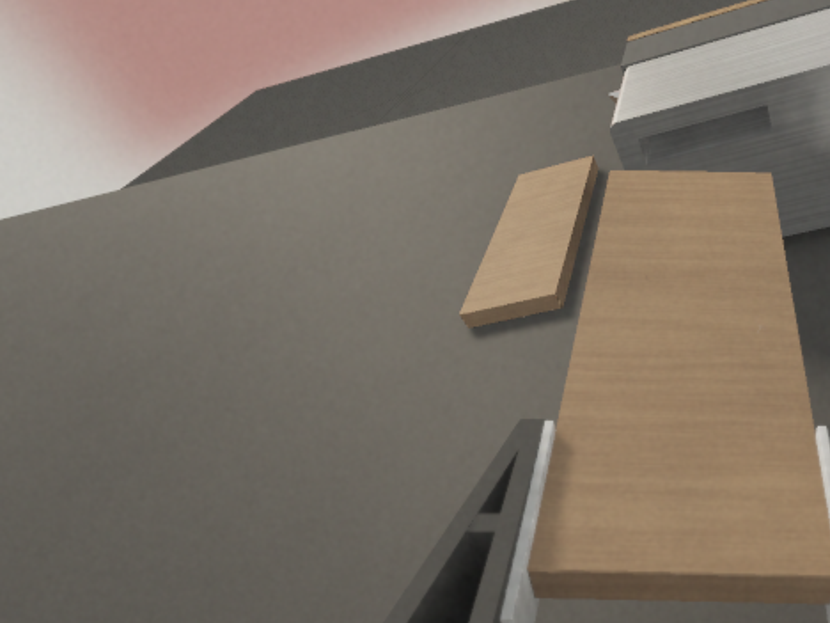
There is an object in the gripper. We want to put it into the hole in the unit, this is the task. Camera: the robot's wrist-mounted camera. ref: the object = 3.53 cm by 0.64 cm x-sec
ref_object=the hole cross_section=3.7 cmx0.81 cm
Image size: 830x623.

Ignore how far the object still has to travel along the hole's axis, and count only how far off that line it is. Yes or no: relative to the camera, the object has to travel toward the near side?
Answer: No
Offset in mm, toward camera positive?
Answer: 10 mm
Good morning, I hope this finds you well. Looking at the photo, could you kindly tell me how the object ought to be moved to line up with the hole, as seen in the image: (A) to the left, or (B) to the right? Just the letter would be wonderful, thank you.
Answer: B
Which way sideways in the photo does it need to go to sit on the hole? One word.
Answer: right
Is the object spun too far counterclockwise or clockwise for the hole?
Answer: Clockwise
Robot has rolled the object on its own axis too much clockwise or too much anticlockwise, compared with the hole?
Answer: clockwise
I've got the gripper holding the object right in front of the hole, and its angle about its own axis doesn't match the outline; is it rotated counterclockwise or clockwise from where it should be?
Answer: It's rotated 17° clockwise from where it should be.
